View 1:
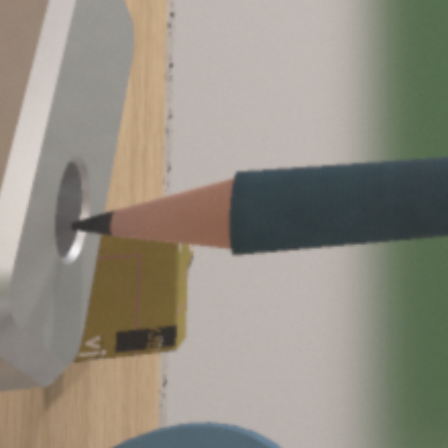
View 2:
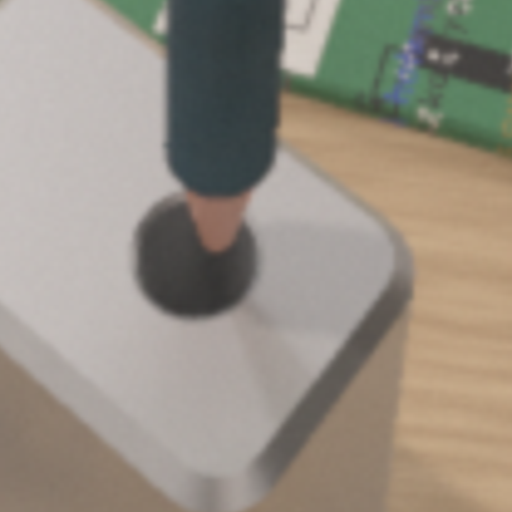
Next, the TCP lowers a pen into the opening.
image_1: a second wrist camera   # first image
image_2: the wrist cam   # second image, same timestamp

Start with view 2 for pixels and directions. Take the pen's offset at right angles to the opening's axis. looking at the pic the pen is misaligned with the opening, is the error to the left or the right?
to the right

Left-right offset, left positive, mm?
-1.3 mm

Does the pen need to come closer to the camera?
No.

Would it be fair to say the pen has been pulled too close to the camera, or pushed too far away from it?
pulled

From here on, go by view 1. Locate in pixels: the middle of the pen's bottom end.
[72, 226]

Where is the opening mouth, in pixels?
[73, 208]

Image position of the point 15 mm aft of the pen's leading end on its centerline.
[250, 211]

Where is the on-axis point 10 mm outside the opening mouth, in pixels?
[192, 199]

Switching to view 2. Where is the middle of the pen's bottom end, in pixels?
[216, 262]

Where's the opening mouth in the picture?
[197, 253]

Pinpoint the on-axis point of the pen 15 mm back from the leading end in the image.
[221, 132]

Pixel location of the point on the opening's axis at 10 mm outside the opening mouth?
[200, 168]

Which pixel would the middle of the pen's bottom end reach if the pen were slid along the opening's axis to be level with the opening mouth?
[216, 263]

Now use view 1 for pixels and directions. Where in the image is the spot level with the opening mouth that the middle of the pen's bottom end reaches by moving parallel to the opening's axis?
[70, 226]
